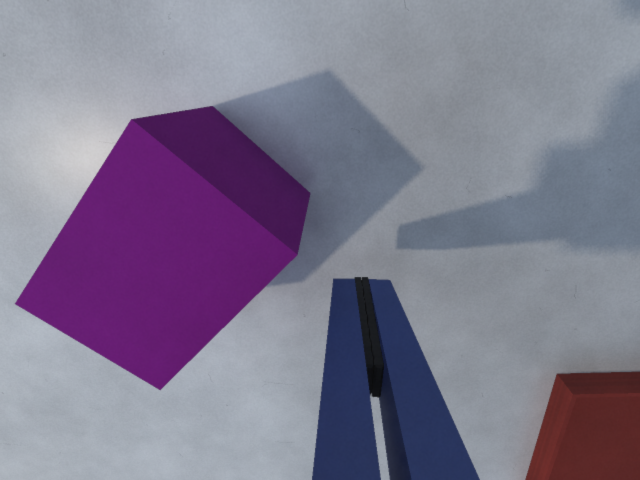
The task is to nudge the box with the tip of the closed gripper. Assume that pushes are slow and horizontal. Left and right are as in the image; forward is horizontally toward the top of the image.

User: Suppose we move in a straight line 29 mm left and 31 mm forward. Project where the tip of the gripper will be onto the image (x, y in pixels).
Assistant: [262, 194]

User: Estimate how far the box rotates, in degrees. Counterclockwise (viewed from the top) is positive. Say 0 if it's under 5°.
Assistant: 29

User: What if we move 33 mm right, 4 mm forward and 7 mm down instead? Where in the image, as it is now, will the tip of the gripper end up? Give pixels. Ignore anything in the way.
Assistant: [461, 268]

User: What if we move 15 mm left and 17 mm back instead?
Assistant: [314, 330]

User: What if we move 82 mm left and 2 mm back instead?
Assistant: [108, 288]

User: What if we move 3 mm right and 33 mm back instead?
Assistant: [363, 367]
